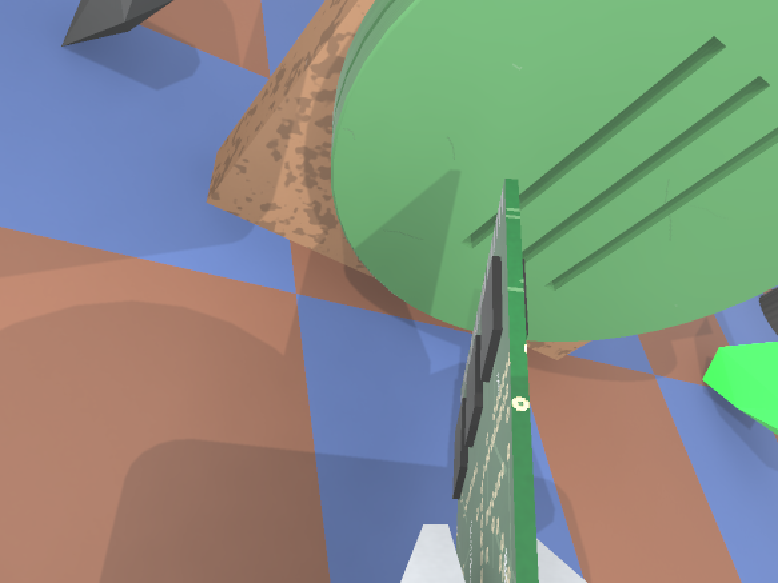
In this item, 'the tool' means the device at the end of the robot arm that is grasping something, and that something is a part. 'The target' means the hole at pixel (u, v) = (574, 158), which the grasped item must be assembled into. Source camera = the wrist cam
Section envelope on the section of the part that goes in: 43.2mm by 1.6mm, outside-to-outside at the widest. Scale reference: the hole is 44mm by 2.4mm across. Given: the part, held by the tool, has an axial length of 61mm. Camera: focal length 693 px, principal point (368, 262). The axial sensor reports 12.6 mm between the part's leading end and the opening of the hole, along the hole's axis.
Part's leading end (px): (485, 299)
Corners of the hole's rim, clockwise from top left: (460, 243), (714, 35), (726, 46), (472, 249)
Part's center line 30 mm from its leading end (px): (484, 500)
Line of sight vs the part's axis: 48°
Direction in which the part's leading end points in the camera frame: [0.12, -0.70, 0.70]
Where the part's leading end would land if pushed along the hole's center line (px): (476, 233)
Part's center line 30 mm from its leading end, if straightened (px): (514, 511)
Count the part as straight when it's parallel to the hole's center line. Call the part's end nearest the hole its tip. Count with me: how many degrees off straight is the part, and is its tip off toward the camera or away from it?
7 degrees, away from the camera.
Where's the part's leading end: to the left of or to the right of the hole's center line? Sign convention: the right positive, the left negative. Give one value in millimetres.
-16
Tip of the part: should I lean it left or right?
Left.
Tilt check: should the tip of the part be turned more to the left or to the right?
left
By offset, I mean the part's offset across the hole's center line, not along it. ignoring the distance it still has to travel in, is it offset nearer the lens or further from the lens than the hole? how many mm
further from the lens, 11 mm
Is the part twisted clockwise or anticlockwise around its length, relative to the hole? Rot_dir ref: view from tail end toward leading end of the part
Anticlockwise
